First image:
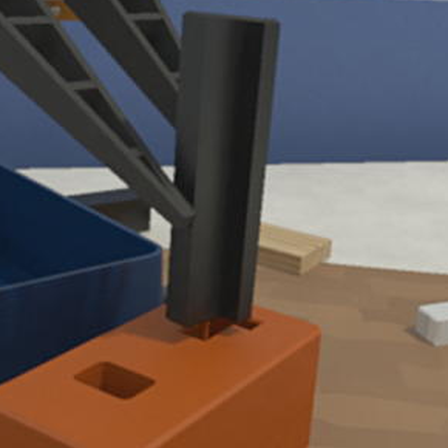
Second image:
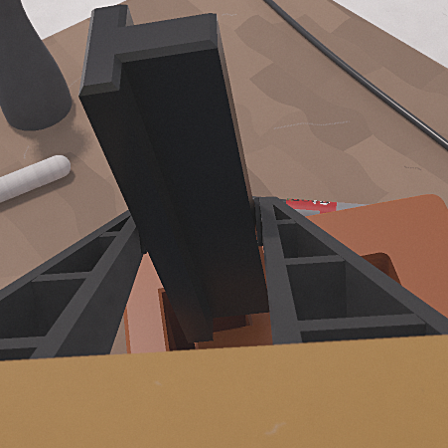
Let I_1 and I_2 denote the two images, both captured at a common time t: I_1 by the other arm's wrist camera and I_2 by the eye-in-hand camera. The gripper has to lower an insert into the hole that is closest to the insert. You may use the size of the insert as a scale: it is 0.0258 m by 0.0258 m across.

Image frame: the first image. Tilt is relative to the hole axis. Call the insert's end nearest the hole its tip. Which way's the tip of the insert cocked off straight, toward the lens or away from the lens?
Toward

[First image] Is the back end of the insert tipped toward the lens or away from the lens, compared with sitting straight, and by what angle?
Away from the lens, 5°

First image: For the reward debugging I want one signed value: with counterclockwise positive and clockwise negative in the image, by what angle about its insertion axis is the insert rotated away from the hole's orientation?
-9°

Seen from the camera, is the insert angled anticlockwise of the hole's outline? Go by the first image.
No

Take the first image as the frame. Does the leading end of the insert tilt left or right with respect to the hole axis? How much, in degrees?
2 degrees left

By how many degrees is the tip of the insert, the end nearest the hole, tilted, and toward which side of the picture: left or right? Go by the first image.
2° to the left

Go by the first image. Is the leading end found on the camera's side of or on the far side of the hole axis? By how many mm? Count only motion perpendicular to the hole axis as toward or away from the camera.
7 mm to the camera's side

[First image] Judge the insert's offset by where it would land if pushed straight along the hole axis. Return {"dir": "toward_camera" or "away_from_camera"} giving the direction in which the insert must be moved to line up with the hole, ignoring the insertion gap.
{"dir": "away_from_camera"}
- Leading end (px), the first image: (201, 317)
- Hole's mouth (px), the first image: (213, 323)
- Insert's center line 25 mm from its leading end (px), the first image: (206, 250)
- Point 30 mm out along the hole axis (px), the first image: (216, 247)
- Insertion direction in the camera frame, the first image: [-0.05, 0.88, 0.47]
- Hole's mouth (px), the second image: (206, 316)
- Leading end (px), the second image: (229, 303)
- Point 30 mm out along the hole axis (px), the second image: (196, 261)
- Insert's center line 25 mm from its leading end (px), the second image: (216, 259)
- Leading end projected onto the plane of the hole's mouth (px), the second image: (230, 312)
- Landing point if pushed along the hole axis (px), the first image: (200, 330)

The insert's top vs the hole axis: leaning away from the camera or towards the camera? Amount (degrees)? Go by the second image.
1 degree towards

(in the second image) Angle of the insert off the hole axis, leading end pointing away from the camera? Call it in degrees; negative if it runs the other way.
1
